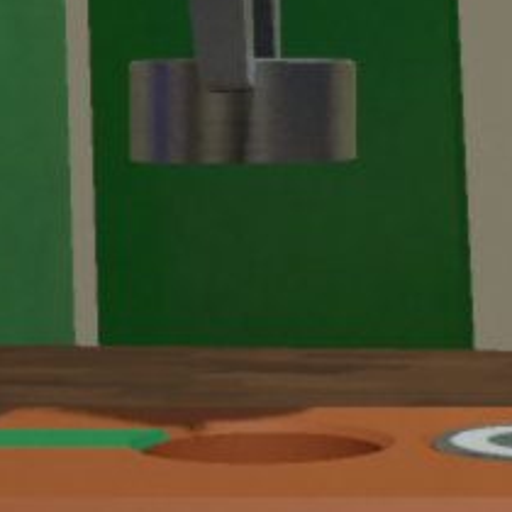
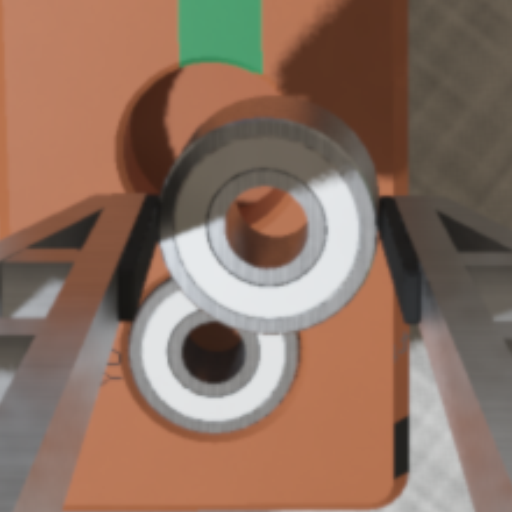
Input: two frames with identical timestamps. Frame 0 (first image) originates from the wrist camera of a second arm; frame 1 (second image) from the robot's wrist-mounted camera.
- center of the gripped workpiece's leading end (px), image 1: (244, 158)
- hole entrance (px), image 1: (262, 440)
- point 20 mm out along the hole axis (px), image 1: (263, 219)
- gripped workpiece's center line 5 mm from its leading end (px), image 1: (244, 107)
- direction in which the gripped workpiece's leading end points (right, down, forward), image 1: [0.01, 1.00, 0.04]
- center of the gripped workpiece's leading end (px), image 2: (275, 197)
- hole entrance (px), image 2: (210, 151)
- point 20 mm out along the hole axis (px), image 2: (201, 203)
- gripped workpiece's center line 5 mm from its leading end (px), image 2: (270, 213)
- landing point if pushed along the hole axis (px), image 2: (274, 130)
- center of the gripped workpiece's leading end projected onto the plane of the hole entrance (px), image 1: (243, 427)
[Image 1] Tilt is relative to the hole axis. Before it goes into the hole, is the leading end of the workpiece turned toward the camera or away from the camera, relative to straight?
away
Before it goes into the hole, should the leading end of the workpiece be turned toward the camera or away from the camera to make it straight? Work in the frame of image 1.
toward
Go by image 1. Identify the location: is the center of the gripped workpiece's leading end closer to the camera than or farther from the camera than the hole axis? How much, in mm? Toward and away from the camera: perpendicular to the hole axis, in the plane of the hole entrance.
farther, 8 mm
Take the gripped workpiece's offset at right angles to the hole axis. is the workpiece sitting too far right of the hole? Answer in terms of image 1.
no
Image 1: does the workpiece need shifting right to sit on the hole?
yes
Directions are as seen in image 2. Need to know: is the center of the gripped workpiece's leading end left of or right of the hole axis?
right
